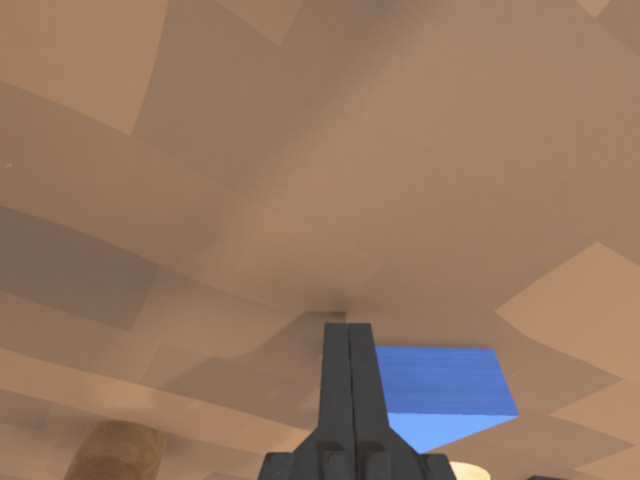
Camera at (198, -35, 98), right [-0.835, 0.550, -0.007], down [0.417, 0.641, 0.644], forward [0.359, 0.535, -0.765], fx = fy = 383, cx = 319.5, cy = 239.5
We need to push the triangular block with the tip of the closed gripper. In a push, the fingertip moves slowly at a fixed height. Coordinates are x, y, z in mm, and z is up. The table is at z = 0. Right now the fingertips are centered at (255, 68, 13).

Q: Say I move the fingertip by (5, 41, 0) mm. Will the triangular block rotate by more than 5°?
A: Yes.
